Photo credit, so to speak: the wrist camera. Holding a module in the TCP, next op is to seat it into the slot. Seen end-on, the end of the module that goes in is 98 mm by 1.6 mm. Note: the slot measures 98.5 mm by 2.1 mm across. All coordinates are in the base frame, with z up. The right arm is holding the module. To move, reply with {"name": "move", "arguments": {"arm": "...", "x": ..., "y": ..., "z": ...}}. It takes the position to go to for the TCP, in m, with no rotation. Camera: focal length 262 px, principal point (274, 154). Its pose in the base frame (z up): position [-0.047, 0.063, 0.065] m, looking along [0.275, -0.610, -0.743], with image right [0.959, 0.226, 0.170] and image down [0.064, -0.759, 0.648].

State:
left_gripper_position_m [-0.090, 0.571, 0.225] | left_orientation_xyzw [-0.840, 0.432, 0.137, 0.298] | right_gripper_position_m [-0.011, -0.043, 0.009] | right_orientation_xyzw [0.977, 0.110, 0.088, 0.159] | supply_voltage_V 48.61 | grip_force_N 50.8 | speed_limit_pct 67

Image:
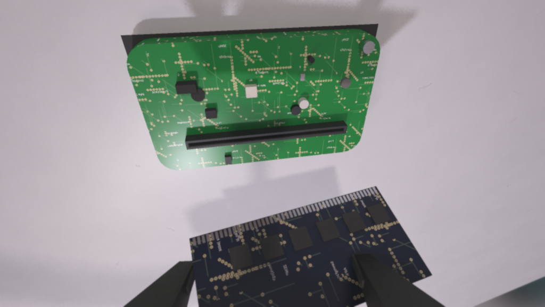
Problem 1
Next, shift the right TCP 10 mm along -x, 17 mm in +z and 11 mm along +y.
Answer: {"name": "move", "arguments": {"arm": "right", "x": -0.021, "y": -0.032, "z": 0.026}}

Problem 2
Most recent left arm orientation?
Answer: [-0.840, 0.432, 0.137, 0.298]

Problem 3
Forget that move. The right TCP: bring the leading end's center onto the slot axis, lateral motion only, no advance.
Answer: {"name": "move", "arguments": {"arm": "right", "x": -0.016, "y": -0.034, "z": 0.008}}
